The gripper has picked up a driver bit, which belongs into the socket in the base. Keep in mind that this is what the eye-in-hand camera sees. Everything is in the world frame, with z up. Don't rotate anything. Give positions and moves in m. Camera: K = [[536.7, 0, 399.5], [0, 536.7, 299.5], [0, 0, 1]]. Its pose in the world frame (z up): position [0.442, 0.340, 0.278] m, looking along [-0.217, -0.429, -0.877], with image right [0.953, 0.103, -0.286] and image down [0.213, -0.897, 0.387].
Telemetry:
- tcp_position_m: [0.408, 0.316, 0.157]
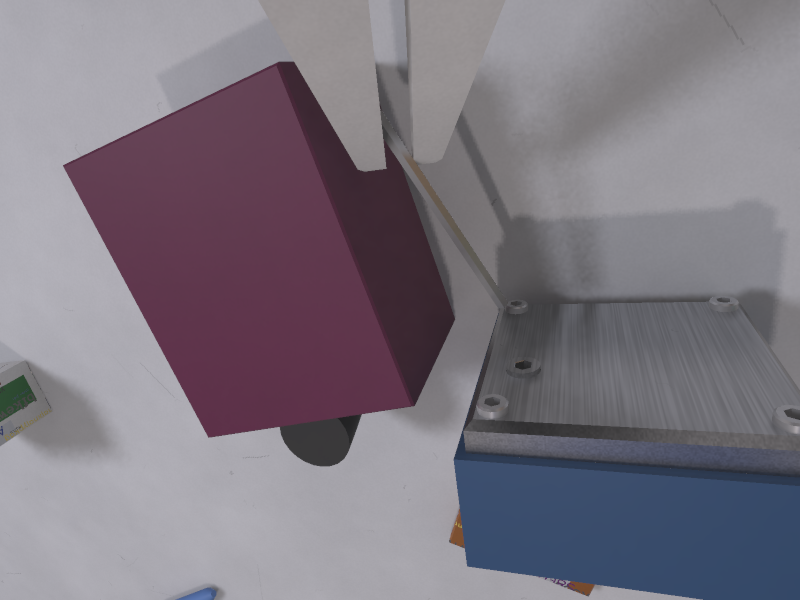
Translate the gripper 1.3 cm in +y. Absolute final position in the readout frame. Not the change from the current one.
[0.408, 0.329, 0.157]
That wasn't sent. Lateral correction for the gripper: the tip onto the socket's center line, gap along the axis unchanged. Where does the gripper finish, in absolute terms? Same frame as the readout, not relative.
[0.414, 0.318, 0.178]
